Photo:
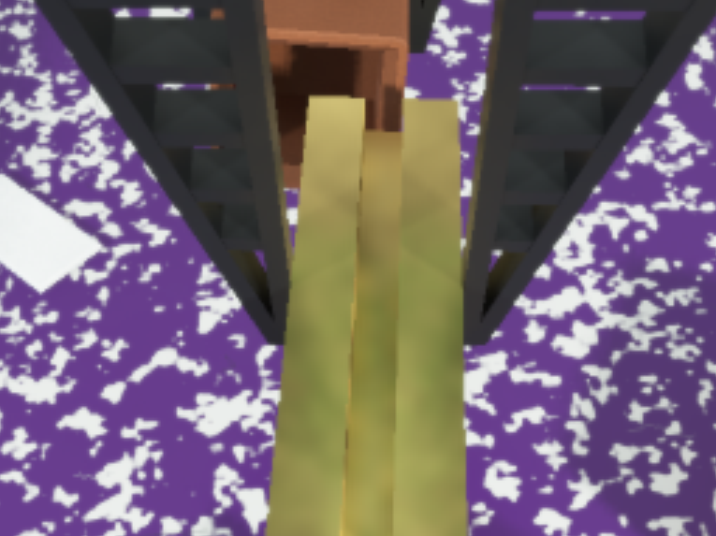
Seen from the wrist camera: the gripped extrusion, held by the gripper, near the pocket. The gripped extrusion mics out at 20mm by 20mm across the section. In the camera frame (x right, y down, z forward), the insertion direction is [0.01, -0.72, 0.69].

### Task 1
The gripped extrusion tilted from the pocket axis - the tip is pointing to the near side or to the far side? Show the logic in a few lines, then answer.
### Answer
If it were straight, the gripped extrusion would be seen about 37° from end-on
It's seen about 40° from end-on
Its back end leans 40 - 37 = 3° to the far side, so its tip points to the near side
Answer: Near side

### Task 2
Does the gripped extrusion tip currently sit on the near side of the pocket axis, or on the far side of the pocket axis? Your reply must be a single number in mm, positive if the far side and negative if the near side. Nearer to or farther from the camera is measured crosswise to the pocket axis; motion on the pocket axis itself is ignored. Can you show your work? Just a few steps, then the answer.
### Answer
Tip at [383, 156], pocket at [305, 116]
Gap along the axis ≈ 8.1 mm
Pushed straight in, it lands at [384, 121]
Its miss has a component of 0.9 px to the far side
Scale that way ≈ 5.73 px/mm
Offset = 0.9 / 5.73 = 0.2 mm
Answer: 0.2

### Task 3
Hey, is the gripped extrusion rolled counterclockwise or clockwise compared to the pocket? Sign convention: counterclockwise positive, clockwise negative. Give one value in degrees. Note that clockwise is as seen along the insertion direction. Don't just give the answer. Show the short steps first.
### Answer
Across its tip, its midline runs from [311, 154] to [455, 157]
Matched to the pocket, that would run from [311, 150] to [455, 161]
So it's rolled about 4° counterclockwise
Answer: 4

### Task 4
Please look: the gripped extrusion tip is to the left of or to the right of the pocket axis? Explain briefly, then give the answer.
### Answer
Tip at [383, 156], pocket at [305, 116]
Gap along the axis ≈ 8.1 mm
Pushed straight in, it lands at [384, 121]
Its miss has a component of 78.6 px right
Scale that way ≈ 6.98 px/mm
Offset = 78.6 / 6.98 = 11.3 mm
Answer: Right

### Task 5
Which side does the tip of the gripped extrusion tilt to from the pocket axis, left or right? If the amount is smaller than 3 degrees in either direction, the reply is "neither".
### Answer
neither
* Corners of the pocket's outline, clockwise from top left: [231, 48], [384, 58], [373, 178], [232, 169]
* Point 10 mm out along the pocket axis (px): [301, 159]
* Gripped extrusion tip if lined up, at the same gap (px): [302, 150]
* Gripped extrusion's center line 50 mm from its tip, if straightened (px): [379, 428]
